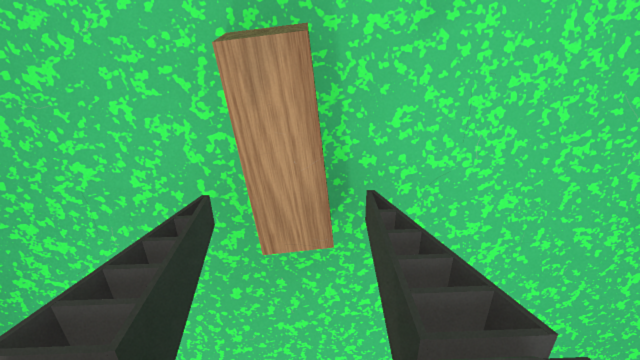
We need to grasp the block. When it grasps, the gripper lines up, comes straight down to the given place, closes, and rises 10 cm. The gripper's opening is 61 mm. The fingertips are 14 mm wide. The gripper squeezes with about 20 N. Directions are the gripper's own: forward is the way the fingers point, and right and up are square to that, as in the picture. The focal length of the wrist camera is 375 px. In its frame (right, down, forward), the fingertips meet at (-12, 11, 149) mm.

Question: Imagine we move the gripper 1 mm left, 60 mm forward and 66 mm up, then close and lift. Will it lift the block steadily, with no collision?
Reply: No

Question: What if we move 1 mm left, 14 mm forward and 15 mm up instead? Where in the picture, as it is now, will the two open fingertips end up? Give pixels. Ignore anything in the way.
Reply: (213, 160) and (361, 156)

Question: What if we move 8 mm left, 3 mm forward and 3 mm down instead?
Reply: (195, 212) and (344, 207)

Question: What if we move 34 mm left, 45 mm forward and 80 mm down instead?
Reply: (192, 283) and (294, 279)

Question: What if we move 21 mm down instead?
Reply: (220, 252) and (363, 247)

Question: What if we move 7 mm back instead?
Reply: (208, 220) and (368, 214)

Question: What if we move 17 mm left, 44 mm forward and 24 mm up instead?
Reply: (189, 116) and (319, 112)

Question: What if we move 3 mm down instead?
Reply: (213, 217) and (365, 212)

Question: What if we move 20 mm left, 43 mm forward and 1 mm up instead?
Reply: (190, 161) and (313, 158)
